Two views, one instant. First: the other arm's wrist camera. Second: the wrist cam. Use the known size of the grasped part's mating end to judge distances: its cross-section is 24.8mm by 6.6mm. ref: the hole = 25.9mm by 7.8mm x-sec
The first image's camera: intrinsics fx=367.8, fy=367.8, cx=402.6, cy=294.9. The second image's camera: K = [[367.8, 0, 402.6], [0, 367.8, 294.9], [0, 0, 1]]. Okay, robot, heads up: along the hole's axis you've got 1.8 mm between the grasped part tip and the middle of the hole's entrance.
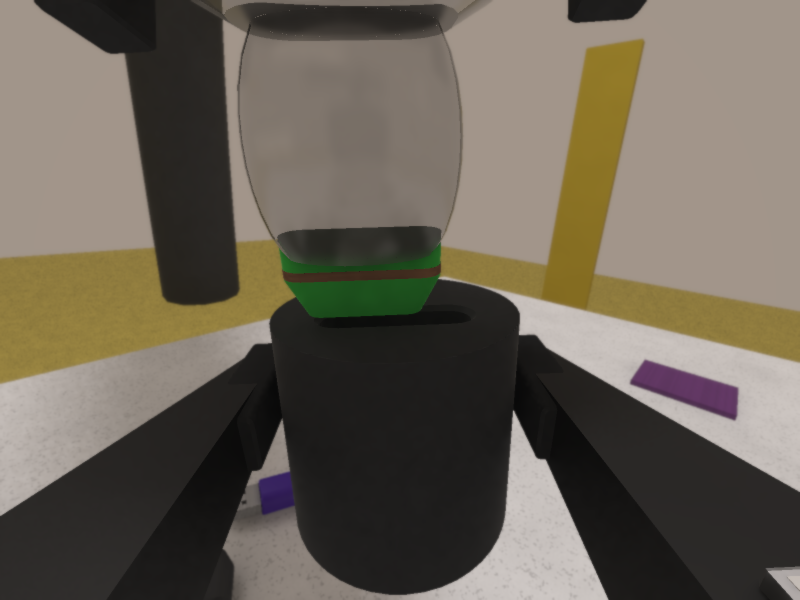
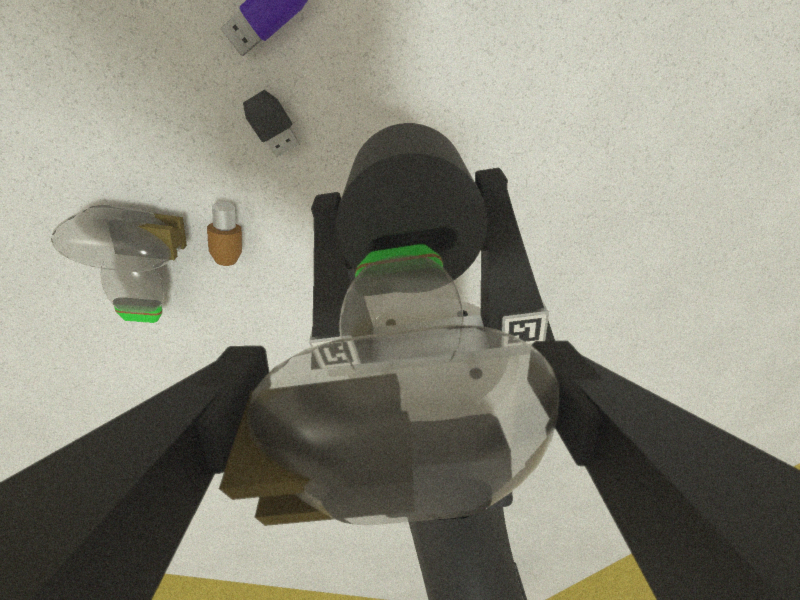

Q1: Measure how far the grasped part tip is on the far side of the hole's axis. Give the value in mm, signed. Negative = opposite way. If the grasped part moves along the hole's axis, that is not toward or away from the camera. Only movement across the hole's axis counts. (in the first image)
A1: -1.3
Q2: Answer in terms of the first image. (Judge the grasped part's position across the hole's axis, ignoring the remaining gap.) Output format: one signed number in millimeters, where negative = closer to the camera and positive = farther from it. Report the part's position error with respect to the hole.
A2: -1.3
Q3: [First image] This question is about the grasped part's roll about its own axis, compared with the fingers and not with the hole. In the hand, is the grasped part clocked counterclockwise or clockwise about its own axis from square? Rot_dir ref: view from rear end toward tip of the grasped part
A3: counterclockwise
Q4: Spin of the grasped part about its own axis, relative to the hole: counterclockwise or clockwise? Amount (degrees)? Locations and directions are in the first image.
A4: 0°
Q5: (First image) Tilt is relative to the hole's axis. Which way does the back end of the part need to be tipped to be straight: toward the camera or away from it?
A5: The back end needs to be tipped away from the camera.
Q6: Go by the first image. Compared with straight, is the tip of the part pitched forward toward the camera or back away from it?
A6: The tip is pitched back away from the camera.
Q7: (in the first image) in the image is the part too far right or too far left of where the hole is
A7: too far left
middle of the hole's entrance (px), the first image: (395, 315)
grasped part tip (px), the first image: (365, 309)
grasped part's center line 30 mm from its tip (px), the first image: (351, 106)
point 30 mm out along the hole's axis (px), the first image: (389, 124)
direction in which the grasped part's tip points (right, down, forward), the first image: [0.02, 0.92, 0.40]
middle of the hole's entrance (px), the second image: (414, 245)
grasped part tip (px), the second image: (398, 254)
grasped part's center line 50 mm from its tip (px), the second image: (404, 403)
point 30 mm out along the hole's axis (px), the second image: (419, 305)
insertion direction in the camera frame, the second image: [-0.02, -0.57, 0.82]
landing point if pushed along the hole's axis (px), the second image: (398, 251)
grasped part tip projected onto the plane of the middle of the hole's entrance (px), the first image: (366, 319)
